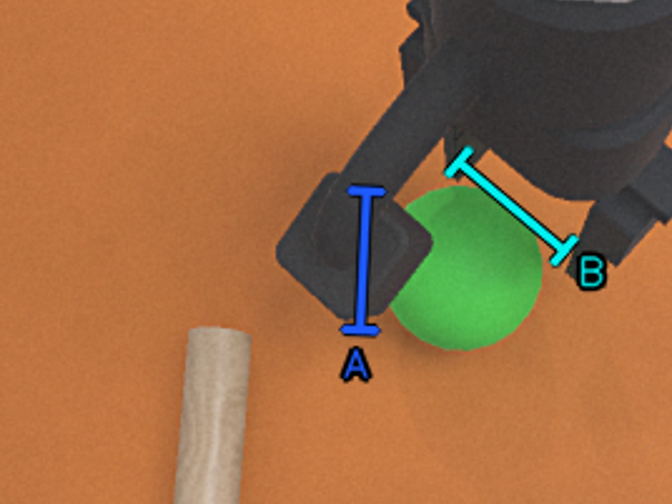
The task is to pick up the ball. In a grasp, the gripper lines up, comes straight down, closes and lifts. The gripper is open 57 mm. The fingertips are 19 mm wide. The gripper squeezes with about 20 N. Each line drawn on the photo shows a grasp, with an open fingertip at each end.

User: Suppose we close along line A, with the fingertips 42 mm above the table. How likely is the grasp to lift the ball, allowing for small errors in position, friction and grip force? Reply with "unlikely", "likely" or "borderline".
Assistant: unlikely
